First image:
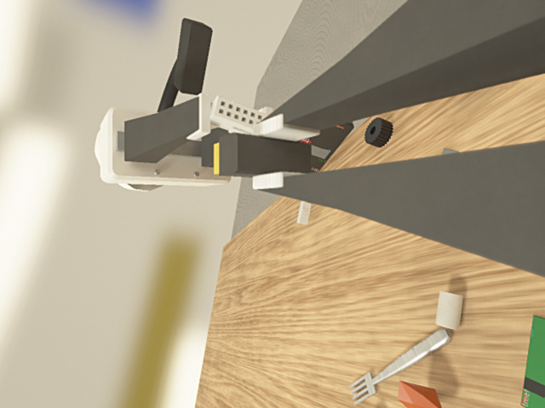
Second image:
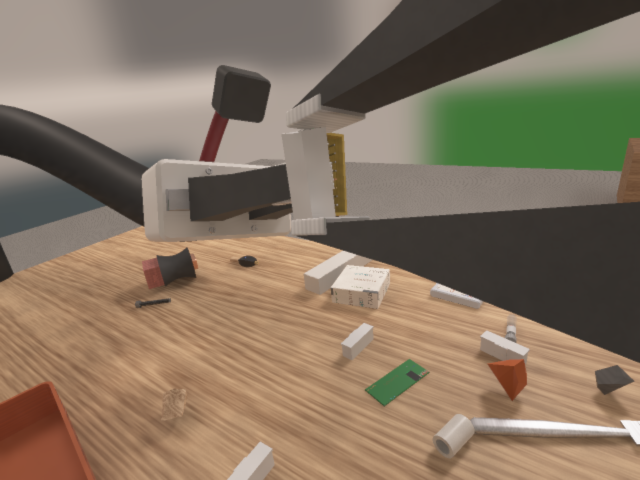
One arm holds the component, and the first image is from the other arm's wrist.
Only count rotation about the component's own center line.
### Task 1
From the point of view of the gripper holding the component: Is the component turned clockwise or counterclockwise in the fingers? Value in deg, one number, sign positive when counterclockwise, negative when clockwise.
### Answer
13.5
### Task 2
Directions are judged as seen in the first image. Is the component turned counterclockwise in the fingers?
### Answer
no
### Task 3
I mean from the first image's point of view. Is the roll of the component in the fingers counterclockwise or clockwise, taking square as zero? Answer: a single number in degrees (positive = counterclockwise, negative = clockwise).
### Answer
-13.5
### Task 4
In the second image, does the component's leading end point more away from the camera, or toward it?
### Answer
away
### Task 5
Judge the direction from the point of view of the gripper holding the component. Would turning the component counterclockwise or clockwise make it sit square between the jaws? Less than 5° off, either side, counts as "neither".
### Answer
clockwise
